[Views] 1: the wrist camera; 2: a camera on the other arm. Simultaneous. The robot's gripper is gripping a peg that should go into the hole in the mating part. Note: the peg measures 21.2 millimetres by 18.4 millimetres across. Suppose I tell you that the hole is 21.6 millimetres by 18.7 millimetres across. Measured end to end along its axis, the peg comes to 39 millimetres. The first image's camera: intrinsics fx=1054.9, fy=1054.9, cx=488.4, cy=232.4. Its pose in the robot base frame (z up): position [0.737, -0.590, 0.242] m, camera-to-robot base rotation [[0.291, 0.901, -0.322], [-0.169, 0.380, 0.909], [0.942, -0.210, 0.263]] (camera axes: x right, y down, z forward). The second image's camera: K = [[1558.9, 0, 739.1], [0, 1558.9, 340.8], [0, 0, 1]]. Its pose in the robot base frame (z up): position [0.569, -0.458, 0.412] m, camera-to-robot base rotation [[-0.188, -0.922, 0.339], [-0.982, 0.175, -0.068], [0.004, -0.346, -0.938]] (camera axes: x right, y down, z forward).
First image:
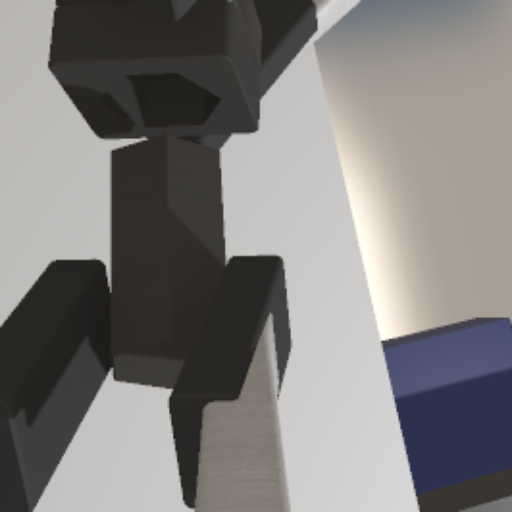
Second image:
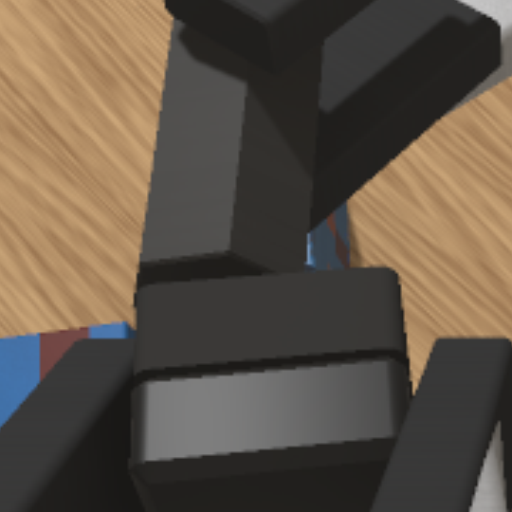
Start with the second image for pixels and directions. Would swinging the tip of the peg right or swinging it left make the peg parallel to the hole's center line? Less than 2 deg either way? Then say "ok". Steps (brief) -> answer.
Tip at [217, 299]
30 mm back along its center line: [239, 97]
If it were straight, that would be at [218, 113]
The difference has a component of 22.4 px right
At about 8.2 px/mm, that's 22.4 / 8.2 = 2.7 mm
Its back end leans asin(2.7 / 30) = 5° that way, so its tip points left
=> Right
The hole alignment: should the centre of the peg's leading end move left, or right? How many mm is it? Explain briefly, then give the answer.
Tip at [217, 299], hole at [285, 352]
Gap along the axis ≈ 8.9 mm
Pushed straight in, it lands at [217, 361]
Its miss has a component of 68.1 px left
Scale that way ≈ 9.06 px/mm
Offset = 68.1 / 9.06 = 7.5 mm
=> 7.5 mm right
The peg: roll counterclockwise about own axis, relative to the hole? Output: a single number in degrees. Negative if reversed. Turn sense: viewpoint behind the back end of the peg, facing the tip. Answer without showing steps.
16
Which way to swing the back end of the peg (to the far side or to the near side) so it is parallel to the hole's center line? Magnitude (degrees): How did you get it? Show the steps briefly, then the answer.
Tip at [217, 299]
30 mm back along its center line: [239, 97]
If it were straight, that would be at [218, 113]
The difference has a component of 19.1 px to the near side
At about 5.44 px/mm, that's 19.1 / 5.44 = 3.5 mm
Its back end leans asin(3.5 / 30) = 7° that way, so its tip points to the far side
=> 7 deg to the far side
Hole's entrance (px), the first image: [160, 101]
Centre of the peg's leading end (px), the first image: [166, 165]
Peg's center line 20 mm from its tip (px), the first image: [168, 263]
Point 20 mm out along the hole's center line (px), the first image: [153, 204]
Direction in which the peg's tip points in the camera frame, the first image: [-0.16, -0.87, 0.47]
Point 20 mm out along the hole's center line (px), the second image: [281, 219]
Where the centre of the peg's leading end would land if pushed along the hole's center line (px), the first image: [168, 122]
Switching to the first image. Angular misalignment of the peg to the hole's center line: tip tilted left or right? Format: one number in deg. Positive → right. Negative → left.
-4
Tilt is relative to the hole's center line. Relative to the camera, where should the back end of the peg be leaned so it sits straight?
Away from the camera
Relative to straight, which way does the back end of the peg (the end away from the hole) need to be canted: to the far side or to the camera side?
Far side
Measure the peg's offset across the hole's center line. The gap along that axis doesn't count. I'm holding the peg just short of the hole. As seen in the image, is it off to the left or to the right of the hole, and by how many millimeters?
To the right, 1.7 mm
